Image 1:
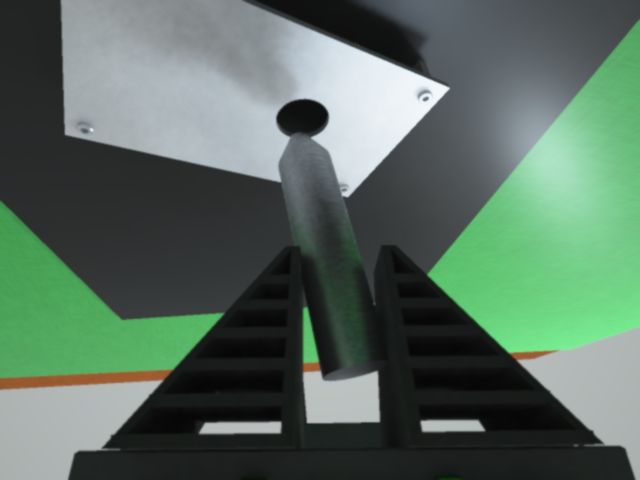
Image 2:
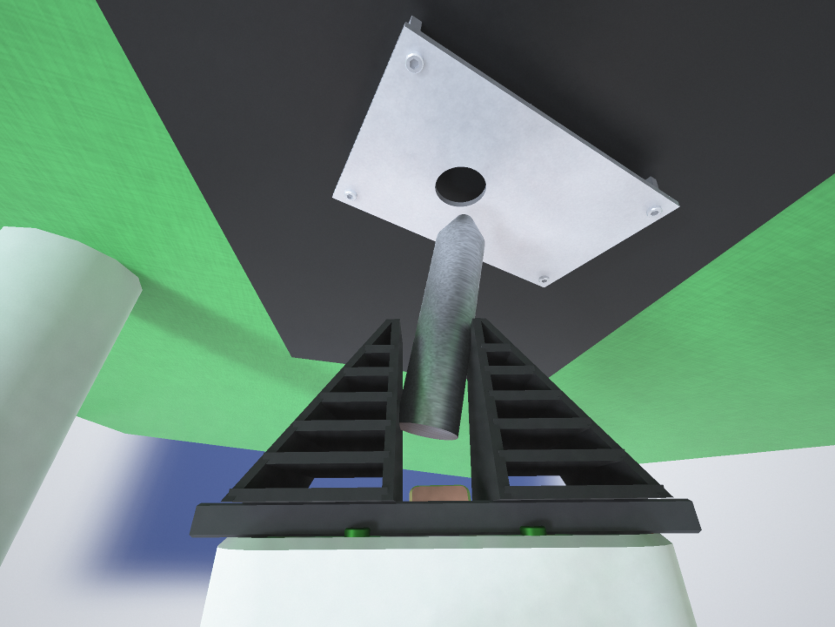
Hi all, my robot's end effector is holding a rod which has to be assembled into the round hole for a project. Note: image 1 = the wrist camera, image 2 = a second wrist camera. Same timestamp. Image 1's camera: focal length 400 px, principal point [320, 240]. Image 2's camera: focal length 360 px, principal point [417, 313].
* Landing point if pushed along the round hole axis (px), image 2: [465, 196]
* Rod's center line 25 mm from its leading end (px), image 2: [453, 280]
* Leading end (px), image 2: [464, 220]
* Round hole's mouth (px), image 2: [460, 188]
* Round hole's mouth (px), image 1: [302, 119]
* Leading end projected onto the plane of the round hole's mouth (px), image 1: [295, 112]
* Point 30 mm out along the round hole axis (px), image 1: [311, 194]

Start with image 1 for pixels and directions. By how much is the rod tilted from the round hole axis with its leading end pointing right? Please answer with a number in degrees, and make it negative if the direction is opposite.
-5.9

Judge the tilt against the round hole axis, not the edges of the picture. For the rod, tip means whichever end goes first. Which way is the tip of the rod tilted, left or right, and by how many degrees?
Left, 5.9 degrees
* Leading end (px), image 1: [298, 139]

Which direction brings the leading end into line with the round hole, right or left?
Right

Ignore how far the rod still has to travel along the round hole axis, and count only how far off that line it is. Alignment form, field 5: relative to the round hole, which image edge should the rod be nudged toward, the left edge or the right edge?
Right edge

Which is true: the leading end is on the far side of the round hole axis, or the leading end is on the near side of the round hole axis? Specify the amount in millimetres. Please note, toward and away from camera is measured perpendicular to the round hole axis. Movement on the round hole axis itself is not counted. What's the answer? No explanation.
Near side, 3.6 mm
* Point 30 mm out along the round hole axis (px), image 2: [456, 257]
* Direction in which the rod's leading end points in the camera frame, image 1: [-0.21, -0.86, 0.47]
